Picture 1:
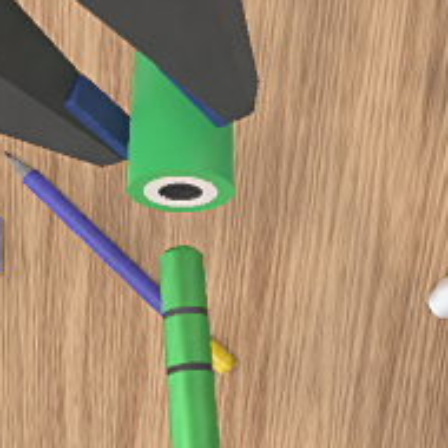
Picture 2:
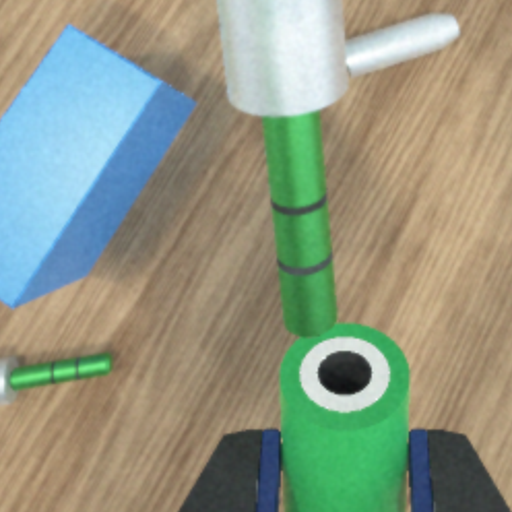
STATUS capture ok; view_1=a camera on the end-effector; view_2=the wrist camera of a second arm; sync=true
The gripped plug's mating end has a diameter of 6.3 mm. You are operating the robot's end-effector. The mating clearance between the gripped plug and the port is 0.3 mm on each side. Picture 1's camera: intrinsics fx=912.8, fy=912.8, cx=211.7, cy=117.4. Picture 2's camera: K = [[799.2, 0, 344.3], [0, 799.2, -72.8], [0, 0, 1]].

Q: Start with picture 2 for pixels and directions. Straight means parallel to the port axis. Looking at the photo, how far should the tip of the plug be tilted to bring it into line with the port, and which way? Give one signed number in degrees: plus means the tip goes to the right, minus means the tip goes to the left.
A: -4.1°
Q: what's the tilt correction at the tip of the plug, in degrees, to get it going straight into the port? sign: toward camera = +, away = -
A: -3.3°
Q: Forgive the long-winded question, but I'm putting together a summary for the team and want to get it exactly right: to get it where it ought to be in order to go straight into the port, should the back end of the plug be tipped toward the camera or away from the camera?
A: Toward
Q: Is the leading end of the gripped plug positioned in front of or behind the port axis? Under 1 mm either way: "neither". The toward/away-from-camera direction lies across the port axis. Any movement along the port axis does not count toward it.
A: In front
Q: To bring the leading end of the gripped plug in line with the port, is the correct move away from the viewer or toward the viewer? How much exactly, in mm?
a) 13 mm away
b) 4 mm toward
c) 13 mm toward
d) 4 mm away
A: d
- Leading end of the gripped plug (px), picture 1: [180, 251]
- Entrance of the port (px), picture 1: [180, 192]
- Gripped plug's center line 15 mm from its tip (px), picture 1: [188, 357]
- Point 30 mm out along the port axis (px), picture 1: [176, 391]
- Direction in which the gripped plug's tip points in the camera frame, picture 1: [-0.09, -0.88, 0.47]
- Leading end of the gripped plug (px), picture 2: [311, 324]
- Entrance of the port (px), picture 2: [344, 372]
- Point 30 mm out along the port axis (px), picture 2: [344, 166]
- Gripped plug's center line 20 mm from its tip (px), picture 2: [296, 170]
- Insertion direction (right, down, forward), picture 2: [0.00, 0.96, 0.29]
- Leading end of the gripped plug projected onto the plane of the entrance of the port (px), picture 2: [312, 402]
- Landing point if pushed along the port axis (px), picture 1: [182, 175]
